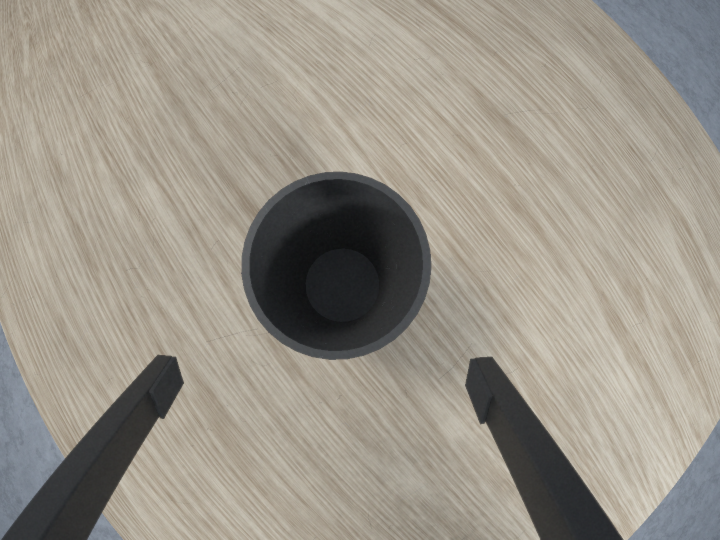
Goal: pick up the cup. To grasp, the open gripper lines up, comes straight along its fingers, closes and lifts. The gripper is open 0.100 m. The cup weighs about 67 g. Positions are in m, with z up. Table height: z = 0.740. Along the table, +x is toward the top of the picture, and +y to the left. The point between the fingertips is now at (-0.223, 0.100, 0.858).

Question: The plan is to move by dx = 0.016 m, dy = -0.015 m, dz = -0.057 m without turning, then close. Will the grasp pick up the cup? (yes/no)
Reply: no

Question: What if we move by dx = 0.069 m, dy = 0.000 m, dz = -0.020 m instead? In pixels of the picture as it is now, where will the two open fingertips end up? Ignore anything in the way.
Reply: (210, 198) and (447, 195)

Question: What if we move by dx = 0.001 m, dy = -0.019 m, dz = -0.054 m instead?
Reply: (266, 357) and (471, 354)
